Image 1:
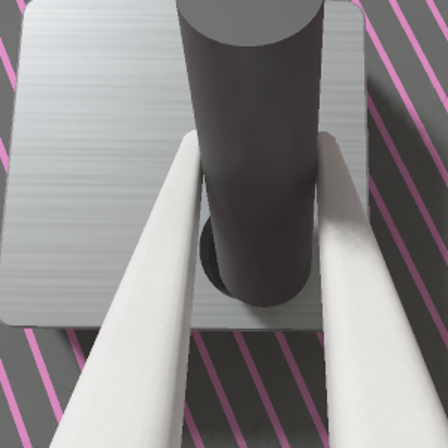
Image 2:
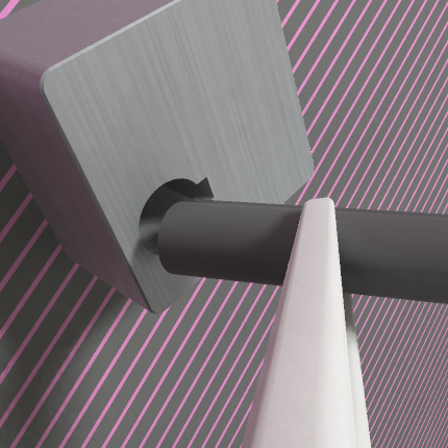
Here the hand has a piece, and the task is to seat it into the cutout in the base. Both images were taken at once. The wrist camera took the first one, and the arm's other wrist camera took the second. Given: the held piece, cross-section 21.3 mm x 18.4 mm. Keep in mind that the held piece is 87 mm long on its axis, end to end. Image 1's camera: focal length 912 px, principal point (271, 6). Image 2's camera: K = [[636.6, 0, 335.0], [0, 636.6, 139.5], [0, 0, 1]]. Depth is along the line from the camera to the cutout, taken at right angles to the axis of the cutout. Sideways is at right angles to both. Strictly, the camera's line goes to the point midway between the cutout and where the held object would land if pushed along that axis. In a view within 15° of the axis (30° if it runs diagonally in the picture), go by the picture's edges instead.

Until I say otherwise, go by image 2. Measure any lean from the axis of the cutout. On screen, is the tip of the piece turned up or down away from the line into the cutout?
down

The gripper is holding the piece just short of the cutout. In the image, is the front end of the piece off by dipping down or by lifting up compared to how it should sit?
down

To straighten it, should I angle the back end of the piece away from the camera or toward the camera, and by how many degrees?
Toward the camera, 9 degrees

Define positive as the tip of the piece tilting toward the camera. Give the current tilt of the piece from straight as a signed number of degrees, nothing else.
9

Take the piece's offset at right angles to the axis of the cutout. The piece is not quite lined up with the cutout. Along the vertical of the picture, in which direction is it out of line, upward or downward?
Downward

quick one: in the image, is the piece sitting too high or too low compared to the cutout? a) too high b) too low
b
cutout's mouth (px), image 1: (250, 247)
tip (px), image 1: (265, 261)
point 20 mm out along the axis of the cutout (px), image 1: (249, 242)
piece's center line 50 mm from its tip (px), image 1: (258, 134)
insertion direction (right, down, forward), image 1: [-0.01, 0.29, 0.96]
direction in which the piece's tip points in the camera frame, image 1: [0.02, 0.61, 0.79]
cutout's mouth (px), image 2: (173, 217)
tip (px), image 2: (179, 237)
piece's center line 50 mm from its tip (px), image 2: (366, 253)
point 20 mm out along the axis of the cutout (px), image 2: (225, 243)
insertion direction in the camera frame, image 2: [-0.78, -0.25, 0.58]
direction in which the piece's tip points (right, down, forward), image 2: [-0.94, -0.02, 0.35]
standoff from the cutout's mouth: 4.5 mm
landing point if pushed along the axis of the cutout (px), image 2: (168, 231)
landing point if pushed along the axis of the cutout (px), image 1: (264, 261)
